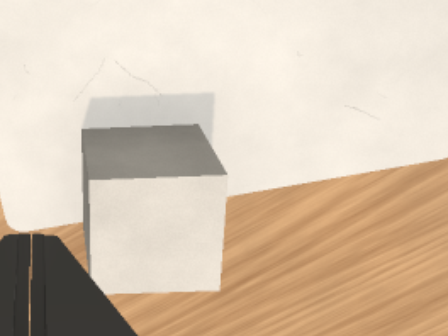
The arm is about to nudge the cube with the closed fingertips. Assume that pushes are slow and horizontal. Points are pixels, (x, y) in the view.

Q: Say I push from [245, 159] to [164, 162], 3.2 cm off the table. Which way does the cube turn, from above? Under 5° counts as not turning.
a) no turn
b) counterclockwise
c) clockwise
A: b
